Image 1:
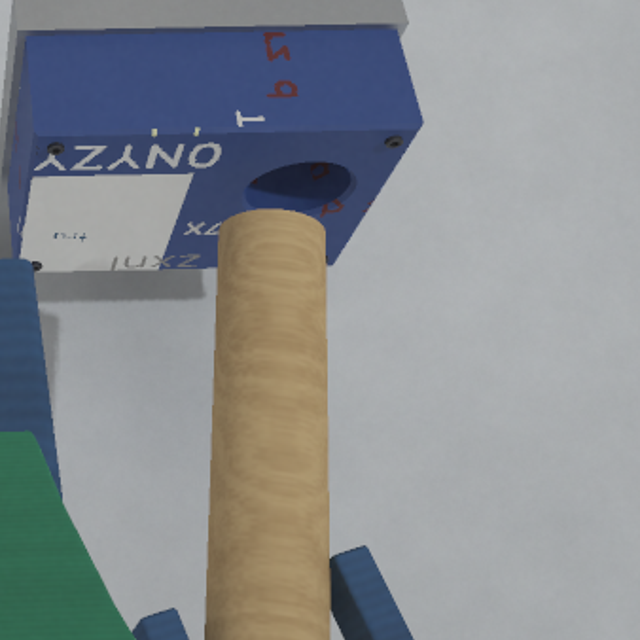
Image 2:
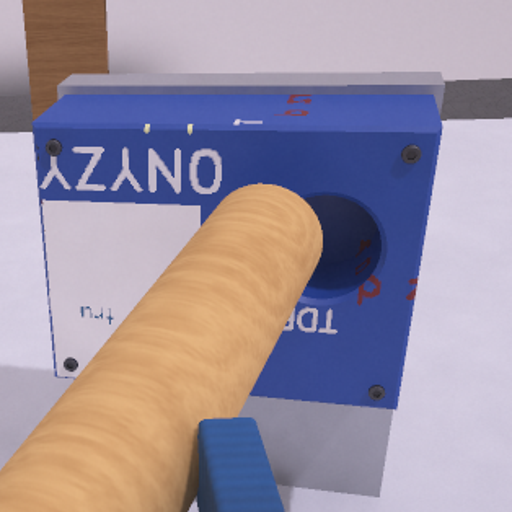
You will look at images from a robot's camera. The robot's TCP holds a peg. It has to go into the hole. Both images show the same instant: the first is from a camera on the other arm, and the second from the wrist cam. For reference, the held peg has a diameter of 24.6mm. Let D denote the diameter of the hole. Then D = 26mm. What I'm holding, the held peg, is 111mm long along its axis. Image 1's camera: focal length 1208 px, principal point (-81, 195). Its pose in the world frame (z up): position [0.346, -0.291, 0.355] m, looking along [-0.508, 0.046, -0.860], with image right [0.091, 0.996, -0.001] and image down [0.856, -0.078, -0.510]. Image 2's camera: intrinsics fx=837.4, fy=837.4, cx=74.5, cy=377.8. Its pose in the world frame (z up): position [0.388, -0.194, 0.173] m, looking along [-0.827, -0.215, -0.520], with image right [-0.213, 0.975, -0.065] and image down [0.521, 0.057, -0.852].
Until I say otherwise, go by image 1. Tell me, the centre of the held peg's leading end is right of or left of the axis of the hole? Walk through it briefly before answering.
Tip at (271, 233), hole at (298, 191)
Gap along the axis ≈ 16.9 mm
Pushed straight in, it lands at (259, 173)
Its miss has a component of 34.2 px left
Scale that way ≈ 4.19 px/mm
Offset = 34.2 / 4.19 = 8.2 mm
=> Left
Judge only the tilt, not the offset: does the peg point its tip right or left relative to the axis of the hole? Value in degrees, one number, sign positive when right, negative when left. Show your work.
Tip at (271, 233)
50 mm back along its center line: (269, 435)
If it were straight, that would be at (311, 435)
The difference has a component of 41.2 px left
At about 4.75 px/mm, that's 41.2 / 4.75 = 8.7 mm
Its rear end leans asin(8.7 / 50) = 10° that way, so its tip points right
=> 10
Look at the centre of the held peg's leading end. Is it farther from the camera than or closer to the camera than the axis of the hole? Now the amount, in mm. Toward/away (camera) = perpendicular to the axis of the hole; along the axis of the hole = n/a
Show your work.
Image 1: tip at (271, 233), hole at (298, 191)
Image 2: tip at (264, 238), hole at (322, 250)
Let g be the gap along the axis, d the offset away from image 1's camera, and s the offset to the right in image 1
s ≈ -8.2 mm
In image 1 it looks 8.6 mm out along the axis: 0.88 g + 0.48 d + 0.01 s = 8.6
In image 2 it looks -1.9 mm out along the axis: 0.39 g + 0.86 d - 0.32 s = -1.9
Solving: g = 16.9 mm, d = -12.9 mm
=> 12.9 mm closer
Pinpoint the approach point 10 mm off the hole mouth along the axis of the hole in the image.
(305, 226)
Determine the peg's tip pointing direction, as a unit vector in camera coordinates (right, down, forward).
[0.15, -0.87, 0.47]
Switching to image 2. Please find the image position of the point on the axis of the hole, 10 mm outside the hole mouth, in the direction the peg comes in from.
(320, 268)
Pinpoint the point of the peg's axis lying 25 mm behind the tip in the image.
(229, 291)
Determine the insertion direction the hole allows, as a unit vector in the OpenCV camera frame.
[0.28, -0.52, 0.81]
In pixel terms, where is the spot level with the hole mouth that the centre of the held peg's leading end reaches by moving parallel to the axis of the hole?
(271, 210)
